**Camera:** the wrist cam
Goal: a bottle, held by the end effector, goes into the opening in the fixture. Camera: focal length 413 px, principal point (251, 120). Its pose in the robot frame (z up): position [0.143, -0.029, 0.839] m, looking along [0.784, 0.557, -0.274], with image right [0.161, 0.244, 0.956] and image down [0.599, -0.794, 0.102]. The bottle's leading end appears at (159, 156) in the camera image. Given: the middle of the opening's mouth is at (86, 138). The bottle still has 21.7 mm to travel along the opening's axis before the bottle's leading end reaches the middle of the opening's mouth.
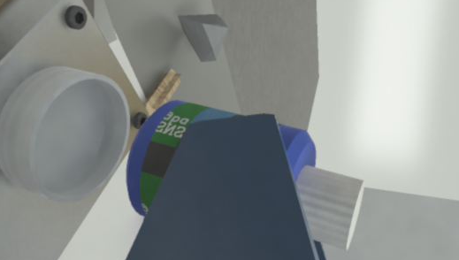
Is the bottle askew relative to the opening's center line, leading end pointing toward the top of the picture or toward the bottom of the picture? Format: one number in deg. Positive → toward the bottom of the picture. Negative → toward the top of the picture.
0
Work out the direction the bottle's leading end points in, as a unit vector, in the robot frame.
[0.00, 0.15, -0.99]
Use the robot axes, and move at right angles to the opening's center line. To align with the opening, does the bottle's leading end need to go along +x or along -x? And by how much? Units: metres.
0.000 m
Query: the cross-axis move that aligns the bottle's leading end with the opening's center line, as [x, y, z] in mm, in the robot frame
[-0.2, -1.1, -0.2]
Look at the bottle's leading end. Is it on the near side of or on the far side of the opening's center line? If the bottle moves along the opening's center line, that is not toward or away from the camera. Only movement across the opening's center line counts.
far side
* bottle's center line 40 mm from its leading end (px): (322, 205)
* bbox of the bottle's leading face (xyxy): [125, 106, 187, 206]
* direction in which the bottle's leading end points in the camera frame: [-0.91, -0.22, 0.35]
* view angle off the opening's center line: 49°
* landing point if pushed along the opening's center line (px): (89, 135)
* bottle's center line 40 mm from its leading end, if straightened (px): (322, 204)
